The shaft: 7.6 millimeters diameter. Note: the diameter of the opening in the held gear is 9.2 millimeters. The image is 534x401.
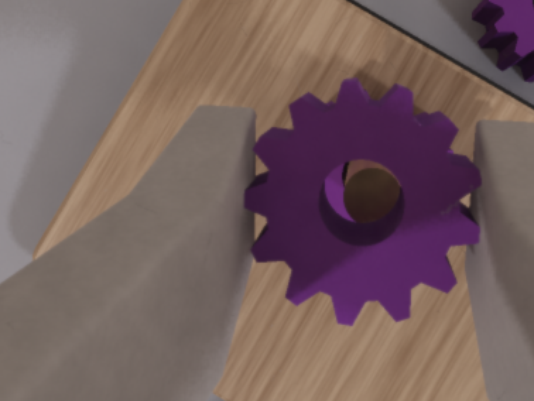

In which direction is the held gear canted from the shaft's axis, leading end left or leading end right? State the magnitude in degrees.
0 deg

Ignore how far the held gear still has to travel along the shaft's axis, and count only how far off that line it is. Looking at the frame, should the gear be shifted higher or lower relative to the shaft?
Lower

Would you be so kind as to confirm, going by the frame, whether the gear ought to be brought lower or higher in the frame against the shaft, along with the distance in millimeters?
Lower, 2 mm
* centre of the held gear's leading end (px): (362, 184)
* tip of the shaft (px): (372, 197)
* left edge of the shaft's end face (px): (343, 197)
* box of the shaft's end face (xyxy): [343, 167, 402, 227]
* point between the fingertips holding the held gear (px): (361, 192)
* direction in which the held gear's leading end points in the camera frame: [0.07, 0.05, 1.00]
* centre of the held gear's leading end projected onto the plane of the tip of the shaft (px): (362, 178)
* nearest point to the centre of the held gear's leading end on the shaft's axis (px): (373, 205)
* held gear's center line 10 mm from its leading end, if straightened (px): (361, 196)
